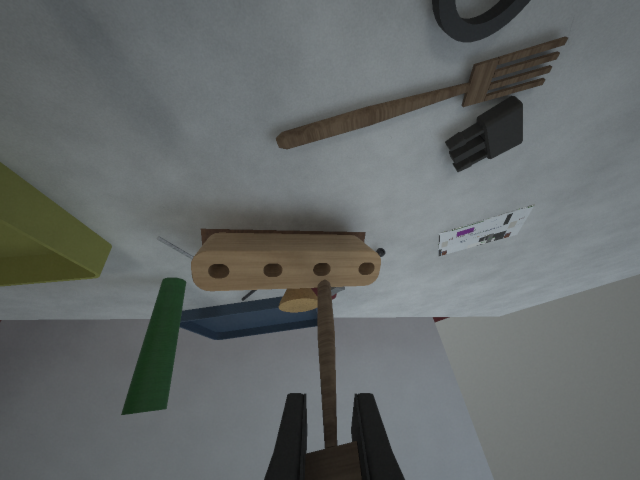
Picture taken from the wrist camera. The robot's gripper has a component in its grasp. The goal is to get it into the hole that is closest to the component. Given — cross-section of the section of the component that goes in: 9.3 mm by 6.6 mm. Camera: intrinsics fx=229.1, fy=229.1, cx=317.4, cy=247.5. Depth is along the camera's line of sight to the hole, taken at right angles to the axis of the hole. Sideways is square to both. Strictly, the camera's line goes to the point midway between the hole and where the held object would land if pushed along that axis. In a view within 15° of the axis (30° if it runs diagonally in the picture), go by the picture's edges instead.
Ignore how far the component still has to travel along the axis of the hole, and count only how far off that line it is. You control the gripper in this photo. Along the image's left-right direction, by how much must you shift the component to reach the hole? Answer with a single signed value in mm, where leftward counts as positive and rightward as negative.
-3 mm
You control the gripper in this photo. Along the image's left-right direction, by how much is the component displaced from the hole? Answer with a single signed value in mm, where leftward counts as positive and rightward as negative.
+3 mm
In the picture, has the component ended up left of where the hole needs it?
Yes
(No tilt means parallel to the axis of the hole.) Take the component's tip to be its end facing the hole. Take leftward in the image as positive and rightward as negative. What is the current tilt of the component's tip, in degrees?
-13°
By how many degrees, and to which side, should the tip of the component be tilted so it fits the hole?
13° to the left
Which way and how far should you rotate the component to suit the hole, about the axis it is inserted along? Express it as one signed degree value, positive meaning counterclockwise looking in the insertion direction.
-30°
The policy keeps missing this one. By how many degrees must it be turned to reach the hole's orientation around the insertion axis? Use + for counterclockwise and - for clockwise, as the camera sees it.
-30°
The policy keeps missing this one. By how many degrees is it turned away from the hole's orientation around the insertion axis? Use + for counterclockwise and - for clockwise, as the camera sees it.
30°
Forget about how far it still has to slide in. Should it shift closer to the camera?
Yes
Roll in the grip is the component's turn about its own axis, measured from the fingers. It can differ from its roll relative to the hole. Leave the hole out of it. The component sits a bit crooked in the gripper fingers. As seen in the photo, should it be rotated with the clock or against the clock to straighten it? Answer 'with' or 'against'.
with
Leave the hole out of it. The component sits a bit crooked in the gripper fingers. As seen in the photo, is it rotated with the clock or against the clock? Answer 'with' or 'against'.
against
